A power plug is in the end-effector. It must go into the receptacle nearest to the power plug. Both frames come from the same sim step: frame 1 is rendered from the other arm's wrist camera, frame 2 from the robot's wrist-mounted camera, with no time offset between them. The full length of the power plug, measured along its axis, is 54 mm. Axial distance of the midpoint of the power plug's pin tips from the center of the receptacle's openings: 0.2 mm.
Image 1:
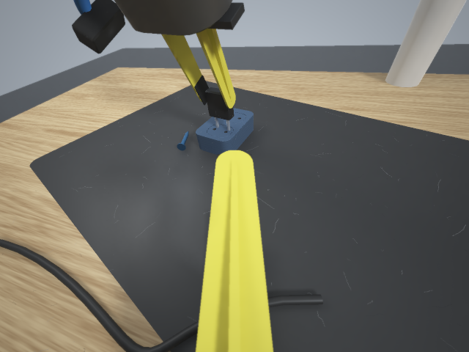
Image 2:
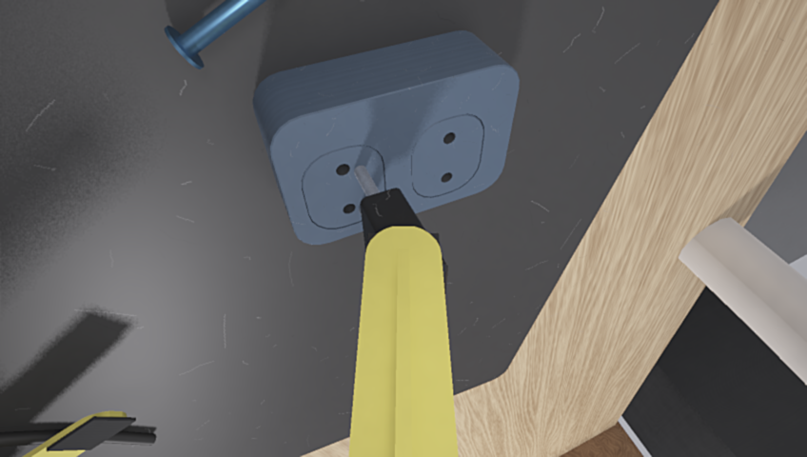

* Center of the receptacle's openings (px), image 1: (220, 130)
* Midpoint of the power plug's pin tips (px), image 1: (223, 128)
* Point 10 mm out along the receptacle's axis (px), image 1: (219, 124)
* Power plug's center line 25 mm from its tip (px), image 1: (221, 112)
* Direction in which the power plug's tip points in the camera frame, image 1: [0.07, 0.70, 0.71]
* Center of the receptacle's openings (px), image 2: (346, 190)
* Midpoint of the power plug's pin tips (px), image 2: (361, 189)
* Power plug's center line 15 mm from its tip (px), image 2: (376, 217)
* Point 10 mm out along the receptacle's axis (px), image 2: (355, 208)
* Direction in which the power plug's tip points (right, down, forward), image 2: [-0.40, -0.68, 0.61]
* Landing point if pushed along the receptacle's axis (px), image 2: (361, 189)
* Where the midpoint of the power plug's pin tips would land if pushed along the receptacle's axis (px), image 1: (223, 128)

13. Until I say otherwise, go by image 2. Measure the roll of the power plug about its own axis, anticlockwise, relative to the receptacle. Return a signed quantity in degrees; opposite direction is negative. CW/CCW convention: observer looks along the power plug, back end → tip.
-1

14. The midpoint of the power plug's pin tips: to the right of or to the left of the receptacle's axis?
Right

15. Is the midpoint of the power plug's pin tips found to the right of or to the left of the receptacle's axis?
Right

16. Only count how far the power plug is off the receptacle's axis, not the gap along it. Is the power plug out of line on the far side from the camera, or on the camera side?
On the far side from the camera, 3.2 mm.

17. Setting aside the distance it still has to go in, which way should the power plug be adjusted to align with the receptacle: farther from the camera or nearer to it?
Nearer

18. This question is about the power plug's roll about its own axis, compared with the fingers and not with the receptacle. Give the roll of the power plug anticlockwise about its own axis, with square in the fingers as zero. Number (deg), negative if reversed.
0

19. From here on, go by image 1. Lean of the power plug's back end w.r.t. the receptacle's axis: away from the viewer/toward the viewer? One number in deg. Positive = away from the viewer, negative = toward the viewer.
0
